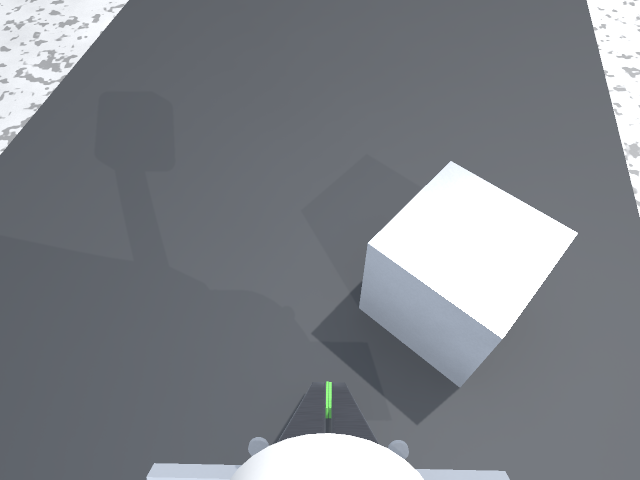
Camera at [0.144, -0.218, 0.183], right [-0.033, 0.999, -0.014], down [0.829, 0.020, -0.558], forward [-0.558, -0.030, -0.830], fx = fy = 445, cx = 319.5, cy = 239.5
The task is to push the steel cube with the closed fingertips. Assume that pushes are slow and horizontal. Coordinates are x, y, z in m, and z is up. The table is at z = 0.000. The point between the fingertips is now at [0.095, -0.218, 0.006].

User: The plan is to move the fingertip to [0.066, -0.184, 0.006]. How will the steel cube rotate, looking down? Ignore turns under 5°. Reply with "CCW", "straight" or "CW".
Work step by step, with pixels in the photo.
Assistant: The push goes from [328, 386] to [412, 321].
In the photo, it goes mostly right.
The center of mass is at [455, 275]. Projected to the push's height, it's at [444, 297].
The push's line passes through the center of mass.
Pushing right, through the center of mass, slides it with almost no turn.
Answer: straight
